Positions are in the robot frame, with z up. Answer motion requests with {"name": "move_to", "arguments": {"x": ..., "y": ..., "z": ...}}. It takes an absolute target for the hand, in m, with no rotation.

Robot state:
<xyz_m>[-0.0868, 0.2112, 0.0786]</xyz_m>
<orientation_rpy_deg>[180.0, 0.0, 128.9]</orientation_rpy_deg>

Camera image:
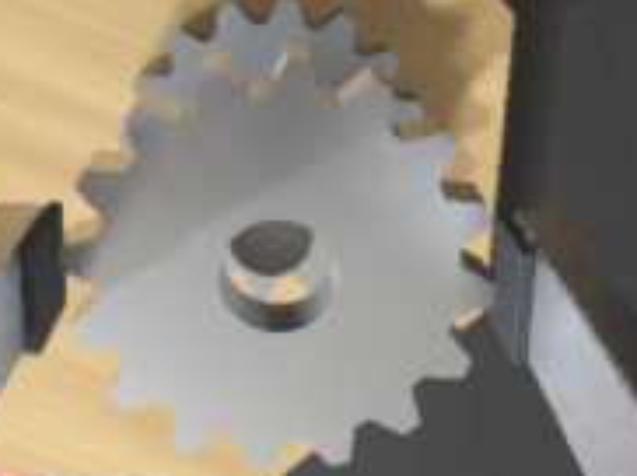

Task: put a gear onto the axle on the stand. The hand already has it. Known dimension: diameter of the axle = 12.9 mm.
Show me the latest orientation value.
[180.0, 0.0, 128.9]
